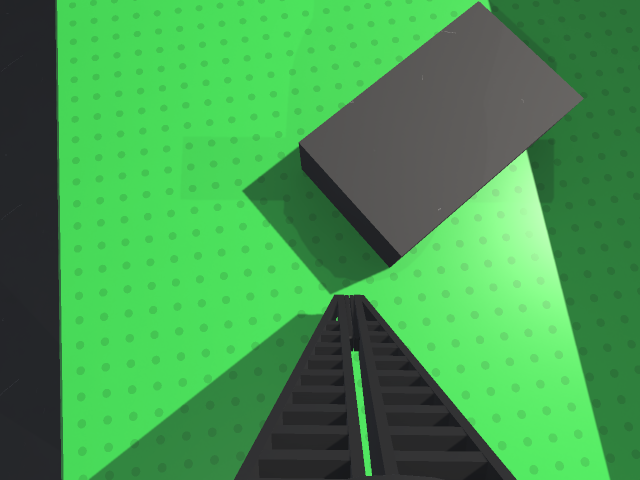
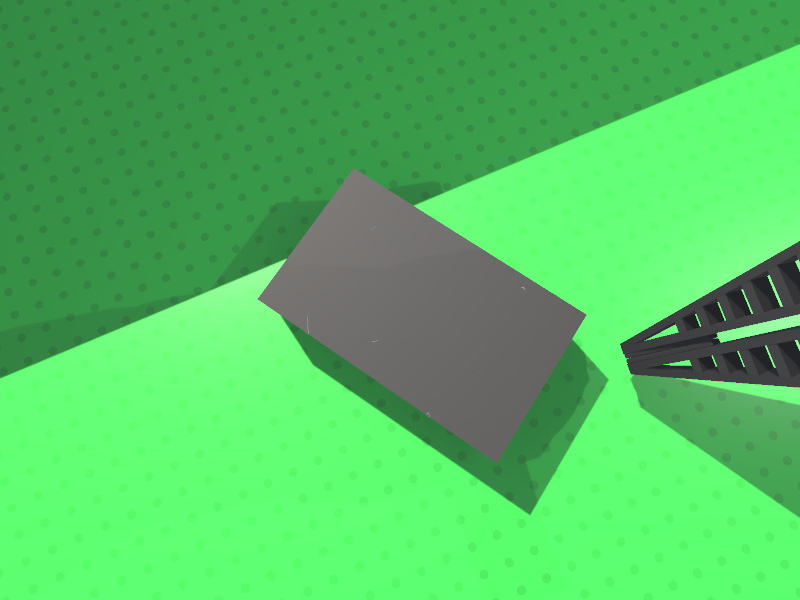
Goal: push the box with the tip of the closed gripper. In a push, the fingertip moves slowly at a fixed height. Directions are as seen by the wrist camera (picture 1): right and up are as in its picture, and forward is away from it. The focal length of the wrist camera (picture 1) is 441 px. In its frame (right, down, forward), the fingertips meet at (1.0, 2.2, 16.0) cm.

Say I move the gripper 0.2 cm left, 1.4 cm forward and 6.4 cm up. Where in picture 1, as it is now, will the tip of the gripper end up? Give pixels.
(342, 132)

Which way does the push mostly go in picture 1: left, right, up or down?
up

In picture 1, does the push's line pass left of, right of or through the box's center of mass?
Left of it

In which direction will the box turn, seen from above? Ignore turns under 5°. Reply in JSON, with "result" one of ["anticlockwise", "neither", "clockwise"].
{"result": "clockwise"}

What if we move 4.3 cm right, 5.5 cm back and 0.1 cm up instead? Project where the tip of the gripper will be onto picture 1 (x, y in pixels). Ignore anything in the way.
(543, 327)

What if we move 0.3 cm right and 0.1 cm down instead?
(357, 303)

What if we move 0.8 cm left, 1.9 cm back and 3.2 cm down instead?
(327, 408)

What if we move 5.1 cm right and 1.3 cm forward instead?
(476, 296)

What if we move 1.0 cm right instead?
(376, 301)

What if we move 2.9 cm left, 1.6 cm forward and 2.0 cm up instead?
(273, 245)
